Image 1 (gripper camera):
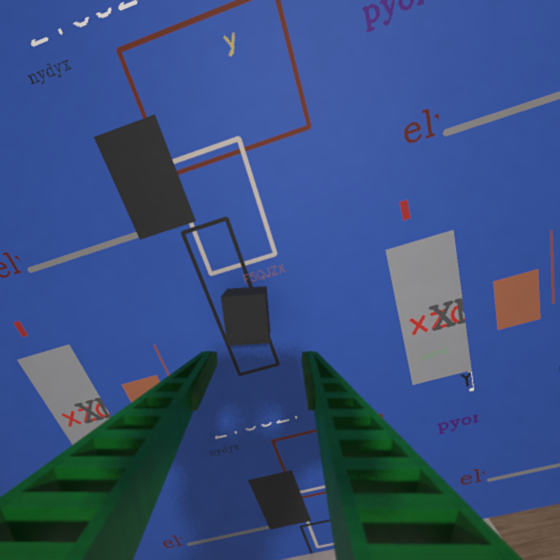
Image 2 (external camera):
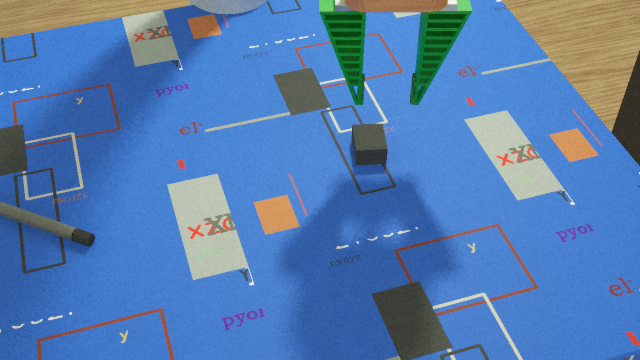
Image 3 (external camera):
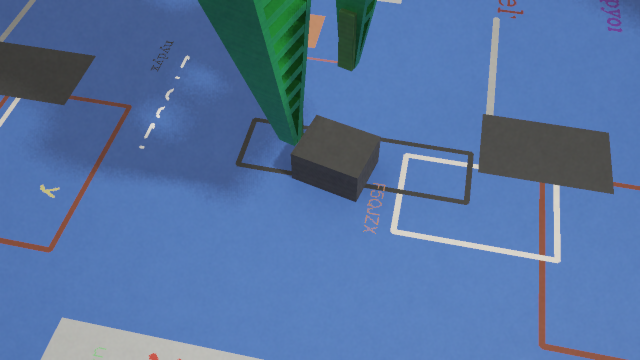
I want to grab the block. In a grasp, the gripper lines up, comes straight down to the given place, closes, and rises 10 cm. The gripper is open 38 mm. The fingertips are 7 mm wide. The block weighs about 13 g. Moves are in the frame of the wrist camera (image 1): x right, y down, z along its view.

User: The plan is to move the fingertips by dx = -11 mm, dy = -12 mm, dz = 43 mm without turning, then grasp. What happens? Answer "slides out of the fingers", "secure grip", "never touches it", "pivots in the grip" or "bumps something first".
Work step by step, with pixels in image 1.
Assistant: Open fingertips: [218, 316] and [278, 315]
Their height above the table: 11 mm
Way in: clear.
The fingers overlap it by 6 mm from their tips.
Width at the pads: 26 mm
Once gripped, the pads press on it head-on.
Weight: about 13 g
Center of mass: [247, 315], 1 mm horizontally from the middle of where it's gripped
The pads can hold that.
Answer: secure grip

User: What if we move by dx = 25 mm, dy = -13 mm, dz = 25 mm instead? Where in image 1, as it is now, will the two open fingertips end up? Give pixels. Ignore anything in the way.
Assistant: [274, 320] and [343, 320]

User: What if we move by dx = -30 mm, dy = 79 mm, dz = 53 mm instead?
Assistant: [194, 449] and [250, 449]

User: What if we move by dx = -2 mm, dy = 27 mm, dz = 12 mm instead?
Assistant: [218, 404] and [294, 404]

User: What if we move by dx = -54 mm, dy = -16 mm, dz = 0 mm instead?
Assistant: [98, 323] and [181, 323]

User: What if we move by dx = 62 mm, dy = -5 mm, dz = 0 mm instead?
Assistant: [353, 346] and [438, 346]
